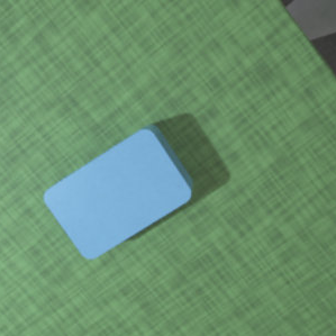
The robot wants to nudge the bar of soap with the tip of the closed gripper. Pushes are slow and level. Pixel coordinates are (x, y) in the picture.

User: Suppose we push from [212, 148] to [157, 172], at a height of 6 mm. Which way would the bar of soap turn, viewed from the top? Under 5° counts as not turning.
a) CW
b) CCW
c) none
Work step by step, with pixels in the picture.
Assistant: In the picture, it goes mostly left.
The center of mass is at [121, 190].
The push's line passes through the center of mass.
Pushing left, through the center of mass, slides it with almost no turn.
Answer: c
